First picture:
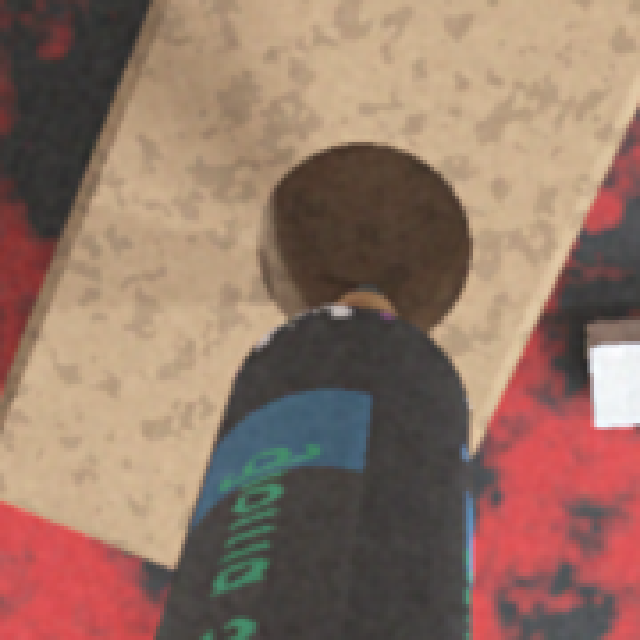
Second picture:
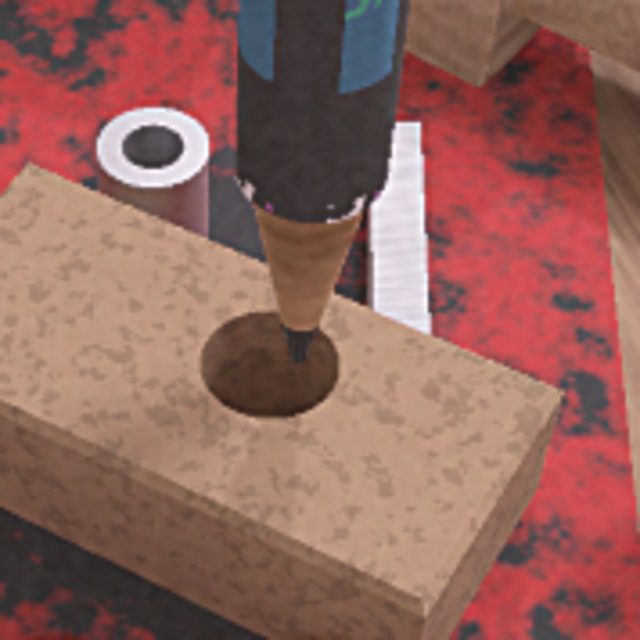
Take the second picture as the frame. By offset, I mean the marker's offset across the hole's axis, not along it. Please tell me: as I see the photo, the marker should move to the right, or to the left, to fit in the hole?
To the left

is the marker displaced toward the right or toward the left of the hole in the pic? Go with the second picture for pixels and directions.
toward the right

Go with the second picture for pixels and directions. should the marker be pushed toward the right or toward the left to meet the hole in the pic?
toward the left
